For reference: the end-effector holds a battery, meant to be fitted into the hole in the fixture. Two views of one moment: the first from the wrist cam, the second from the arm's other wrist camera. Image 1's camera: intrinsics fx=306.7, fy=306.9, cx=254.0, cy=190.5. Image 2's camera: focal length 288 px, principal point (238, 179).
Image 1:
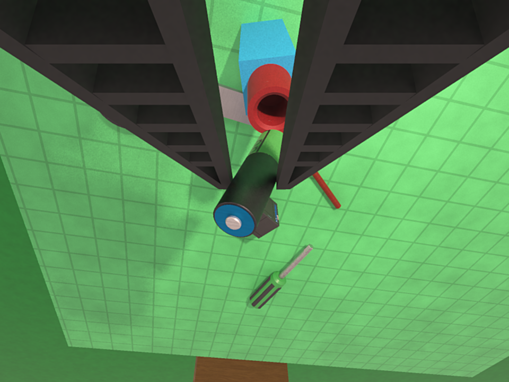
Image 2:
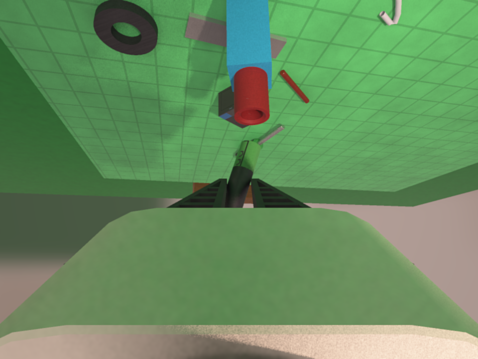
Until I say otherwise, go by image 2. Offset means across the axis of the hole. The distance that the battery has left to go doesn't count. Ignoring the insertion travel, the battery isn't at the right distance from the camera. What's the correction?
Bring it closer to the camera.

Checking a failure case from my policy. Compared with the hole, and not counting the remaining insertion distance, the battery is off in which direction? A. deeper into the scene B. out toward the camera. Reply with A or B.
A

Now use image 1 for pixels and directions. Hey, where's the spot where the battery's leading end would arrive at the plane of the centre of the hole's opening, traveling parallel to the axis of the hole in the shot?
(271, 124)

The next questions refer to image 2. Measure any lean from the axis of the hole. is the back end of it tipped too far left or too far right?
left

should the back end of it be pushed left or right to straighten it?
right

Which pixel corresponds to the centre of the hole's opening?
(251, 116)

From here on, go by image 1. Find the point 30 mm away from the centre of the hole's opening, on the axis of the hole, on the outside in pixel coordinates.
(278, 146)

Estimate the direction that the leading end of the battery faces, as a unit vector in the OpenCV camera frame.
[0.29, -0.59, 0.76]

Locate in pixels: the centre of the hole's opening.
(273, 112)

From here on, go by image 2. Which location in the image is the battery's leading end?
(251, 145)

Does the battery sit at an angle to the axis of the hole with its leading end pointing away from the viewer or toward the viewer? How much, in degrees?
Away, 3 degrees

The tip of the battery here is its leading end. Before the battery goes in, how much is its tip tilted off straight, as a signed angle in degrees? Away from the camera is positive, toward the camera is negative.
+3°

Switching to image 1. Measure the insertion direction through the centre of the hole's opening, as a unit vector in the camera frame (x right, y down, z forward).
[-0.02, -0.64, 0.77]

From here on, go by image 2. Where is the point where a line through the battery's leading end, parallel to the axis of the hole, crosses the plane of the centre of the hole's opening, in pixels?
(250, 121)

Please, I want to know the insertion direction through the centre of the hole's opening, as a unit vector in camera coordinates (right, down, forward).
[-0.02, -0.95, 0.30]

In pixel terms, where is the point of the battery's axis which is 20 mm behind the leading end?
(242, 171)

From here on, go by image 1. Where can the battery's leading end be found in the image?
(274, 144)

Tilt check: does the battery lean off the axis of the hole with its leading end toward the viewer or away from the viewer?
Away

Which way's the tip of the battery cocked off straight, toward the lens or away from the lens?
Away
